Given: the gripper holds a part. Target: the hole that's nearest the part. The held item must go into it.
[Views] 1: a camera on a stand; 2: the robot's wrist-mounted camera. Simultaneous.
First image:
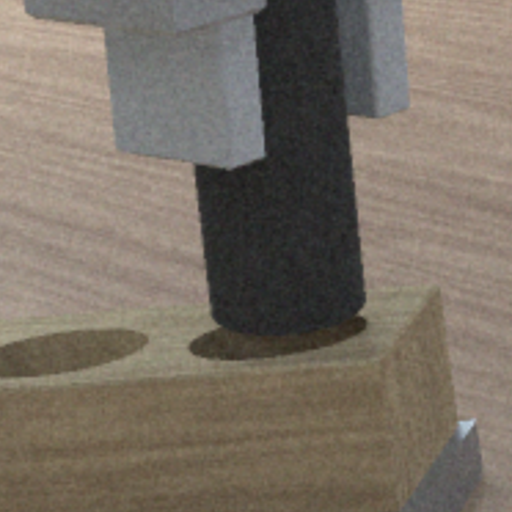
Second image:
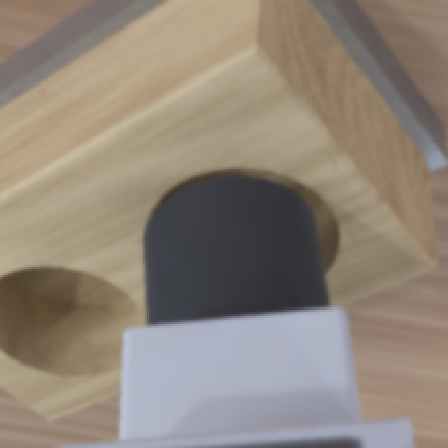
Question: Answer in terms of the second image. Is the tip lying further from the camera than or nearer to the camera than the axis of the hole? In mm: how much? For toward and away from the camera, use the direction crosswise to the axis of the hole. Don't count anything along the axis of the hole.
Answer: Nearer, 4 mm

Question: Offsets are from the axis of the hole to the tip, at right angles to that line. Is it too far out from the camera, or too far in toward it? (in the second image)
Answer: Too far in toward the camera, 4 mm.

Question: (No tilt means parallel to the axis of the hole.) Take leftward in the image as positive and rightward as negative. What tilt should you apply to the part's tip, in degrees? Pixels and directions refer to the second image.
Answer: -8.1°

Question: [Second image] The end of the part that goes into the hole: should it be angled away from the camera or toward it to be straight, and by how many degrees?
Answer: Away from the camera, 3.4°
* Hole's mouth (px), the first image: [278, 335]
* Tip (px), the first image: [288, 305]
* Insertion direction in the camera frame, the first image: [0.11, 0.96, 0.27]
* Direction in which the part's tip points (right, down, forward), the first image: [0.05, 0.91, 0.40]
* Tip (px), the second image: [228, 237]
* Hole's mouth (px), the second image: [241, 241]
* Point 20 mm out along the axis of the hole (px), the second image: [233, 358]
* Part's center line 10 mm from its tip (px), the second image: [235, 298]
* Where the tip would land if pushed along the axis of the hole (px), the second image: [230, 220]
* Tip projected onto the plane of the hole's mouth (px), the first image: [291, 327]
